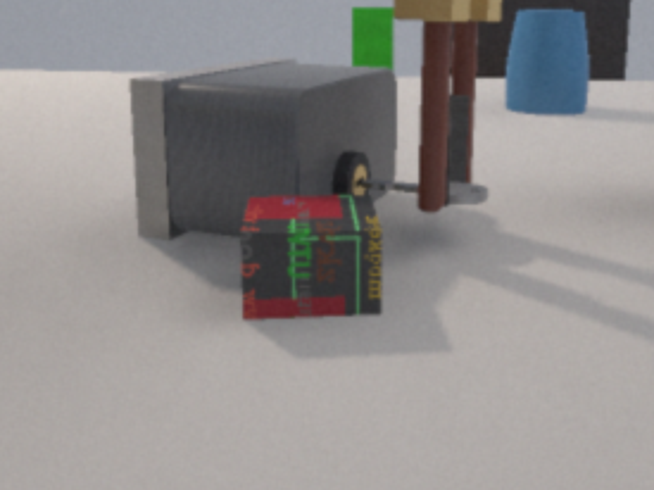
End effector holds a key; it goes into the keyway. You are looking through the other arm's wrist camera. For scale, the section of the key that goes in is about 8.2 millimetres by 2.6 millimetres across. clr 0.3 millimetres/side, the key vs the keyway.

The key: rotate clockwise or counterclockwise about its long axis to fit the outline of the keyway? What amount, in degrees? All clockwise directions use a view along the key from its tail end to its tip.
Can't tell exactly from this view: probably between 27° clockwise and 30° counterclockwise. A closer look or another angle would help.
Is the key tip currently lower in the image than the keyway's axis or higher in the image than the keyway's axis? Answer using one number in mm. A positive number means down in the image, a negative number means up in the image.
0.5
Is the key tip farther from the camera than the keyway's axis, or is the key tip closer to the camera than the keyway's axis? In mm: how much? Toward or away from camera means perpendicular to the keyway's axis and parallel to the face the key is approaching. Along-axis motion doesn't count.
Hard to tell from this view: probably between 3.0 mm closer and 9.0 mm farther. A closer look or another angle would help.
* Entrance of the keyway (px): (359, 182)
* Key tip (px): (361, 183)
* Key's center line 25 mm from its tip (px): (418, 189)
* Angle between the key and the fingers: 90°
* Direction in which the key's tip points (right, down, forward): [-0.95, -0.08, 0.31]
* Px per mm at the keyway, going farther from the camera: 0.9
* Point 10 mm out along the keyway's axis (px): (382, 184)
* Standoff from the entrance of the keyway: 1.2 mm
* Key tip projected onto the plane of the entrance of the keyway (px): (359, 183)
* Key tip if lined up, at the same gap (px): (362, 182)
